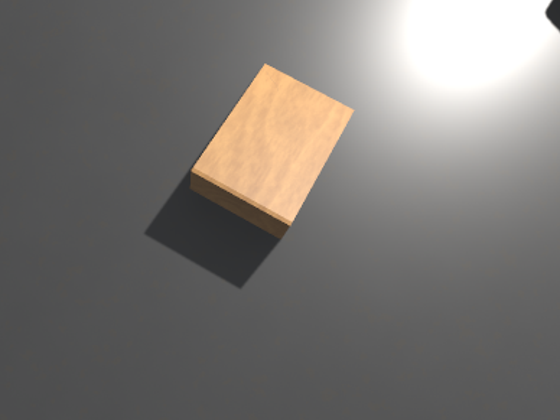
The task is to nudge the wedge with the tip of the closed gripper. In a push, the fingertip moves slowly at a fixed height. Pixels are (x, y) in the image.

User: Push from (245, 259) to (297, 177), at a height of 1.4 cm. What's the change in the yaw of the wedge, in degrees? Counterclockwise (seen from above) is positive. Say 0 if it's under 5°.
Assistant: 32
